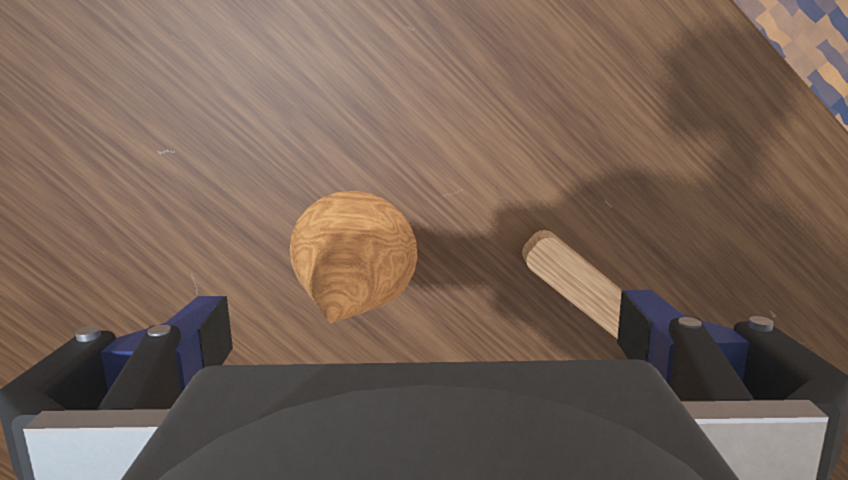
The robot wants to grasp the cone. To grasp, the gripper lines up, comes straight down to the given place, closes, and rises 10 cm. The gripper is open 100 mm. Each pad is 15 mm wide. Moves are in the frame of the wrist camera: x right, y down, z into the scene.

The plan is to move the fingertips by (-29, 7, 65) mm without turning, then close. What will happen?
It's held firmly, and lifts cleanly.
